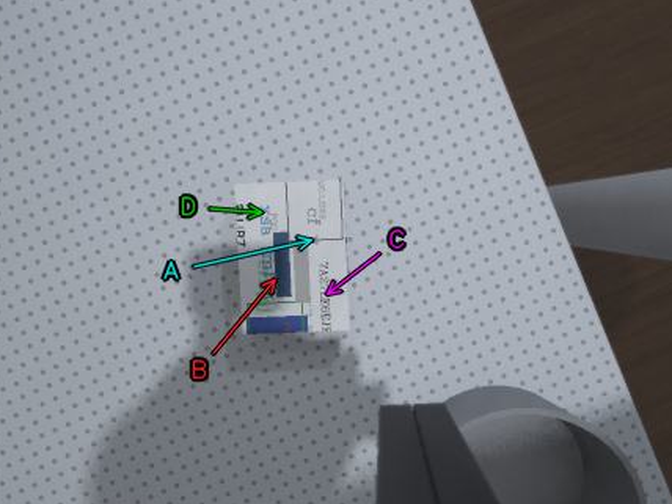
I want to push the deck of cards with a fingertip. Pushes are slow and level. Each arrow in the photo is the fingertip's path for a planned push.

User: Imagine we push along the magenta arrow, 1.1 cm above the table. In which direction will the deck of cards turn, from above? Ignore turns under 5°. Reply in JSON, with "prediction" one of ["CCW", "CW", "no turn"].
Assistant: {"prediction": "CW"}

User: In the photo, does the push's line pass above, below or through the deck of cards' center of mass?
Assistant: Below it

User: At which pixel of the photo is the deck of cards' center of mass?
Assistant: (294, 256)

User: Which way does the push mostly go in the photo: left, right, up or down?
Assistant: left

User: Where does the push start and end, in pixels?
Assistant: From (379, 253) to (327, 294)
